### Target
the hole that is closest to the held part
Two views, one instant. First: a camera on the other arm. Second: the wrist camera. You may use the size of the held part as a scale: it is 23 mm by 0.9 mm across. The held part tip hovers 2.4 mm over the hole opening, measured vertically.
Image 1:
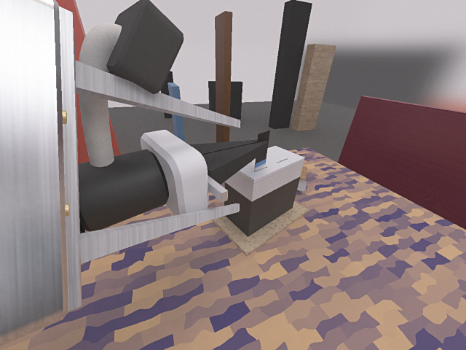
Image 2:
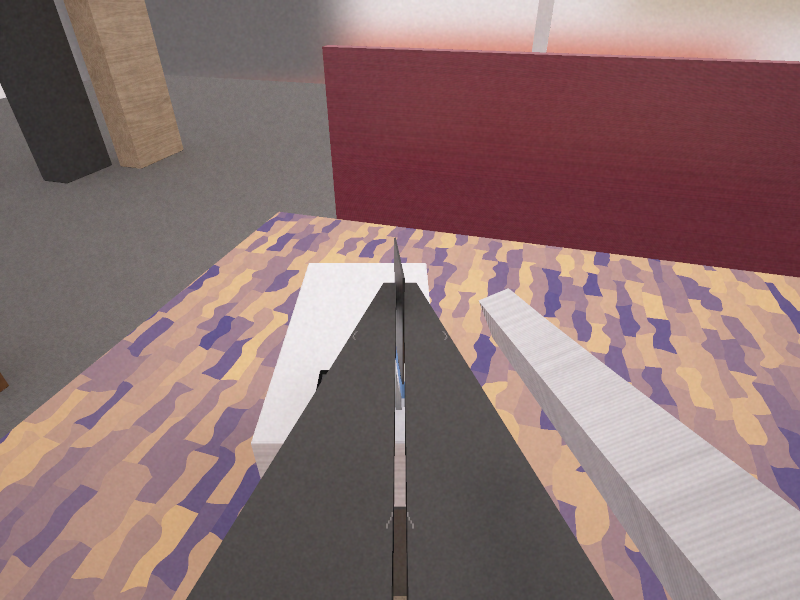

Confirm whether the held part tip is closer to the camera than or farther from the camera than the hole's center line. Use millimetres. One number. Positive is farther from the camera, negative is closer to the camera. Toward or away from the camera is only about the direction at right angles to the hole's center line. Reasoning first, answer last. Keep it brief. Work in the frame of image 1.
Image 1: tip at (259, 168), hole at (260, 169)
Image 2: tip at (399, 381), hole at (399, 382)
Let g be the gap along the axis, d the offset away from image 1's camera, and s the offset to the right in image 1
s ≈ -1.2 mm
In image 1 it looks 1.4 mm out along the axis: 0.88 g + 0.47 d = 1.4
In image 2 it looks 0.0 mm across the axis (right is positive): -0.65 d + 0.76 s = 0.0
Solving: g = 2.3 mm, d = -1.4 mm
Final answer: -1.4
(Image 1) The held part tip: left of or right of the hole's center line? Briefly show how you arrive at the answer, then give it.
Tip at (259, 168), hole at (260, 169)
Gap along the axis ≈ 2.4 mm
Pushed straight in, it lands at (259, 169)
Its miss has a component of 1.0 px left
Scale that way ≈ 0.77 px/mm
Offset = 1.0 / 0.77 = 1.3 mm
Final answer: Left
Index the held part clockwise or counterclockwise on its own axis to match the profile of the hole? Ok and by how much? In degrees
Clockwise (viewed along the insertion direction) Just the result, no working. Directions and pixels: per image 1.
Clockwise, 6°
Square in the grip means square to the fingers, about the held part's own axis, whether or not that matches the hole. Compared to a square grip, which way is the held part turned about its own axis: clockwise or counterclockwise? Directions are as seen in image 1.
Counterclockwise
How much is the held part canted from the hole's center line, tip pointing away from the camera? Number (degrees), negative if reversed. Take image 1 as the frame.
0
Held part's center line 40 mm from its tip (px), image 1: (263, 138)
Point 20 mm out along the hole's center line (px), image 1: (262, 155)
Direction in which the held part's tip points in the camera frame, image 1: [-0.03, 0.86, 0.51]
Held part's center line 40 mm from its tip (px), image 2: (399, 281)
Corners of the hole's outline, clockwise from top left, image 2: (396, 359), (401, 359), (402, 409), (395, 409)
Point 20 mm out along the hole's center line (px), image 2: (398, 337)
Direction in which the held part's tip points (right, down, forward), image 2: [0.00, 0.82, 0.57]
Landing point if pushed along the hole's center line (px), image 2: (399, 386)
